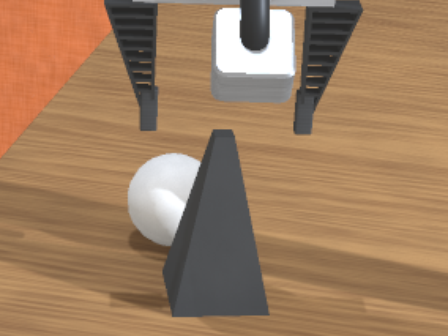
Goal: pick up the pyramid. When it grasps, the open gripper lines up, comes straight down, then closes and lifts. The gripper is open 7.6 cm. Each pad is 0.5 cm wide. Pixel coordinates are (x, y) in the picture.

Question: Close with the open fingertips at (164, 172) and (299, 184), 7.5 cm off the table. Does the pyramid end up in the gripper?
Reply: Yes.
